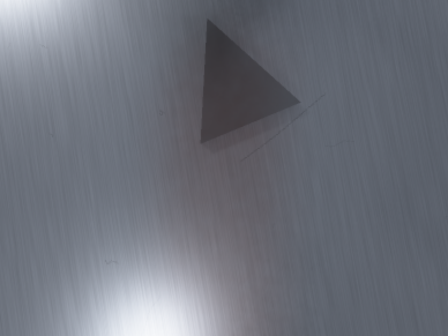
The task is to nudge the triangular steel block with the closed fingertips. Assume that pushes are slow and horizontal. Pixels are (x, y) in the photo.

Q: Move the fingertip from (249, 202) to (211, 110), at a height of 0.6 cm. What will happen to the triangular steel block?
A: It slides, and turns clockwise by about 30° (seen from above).
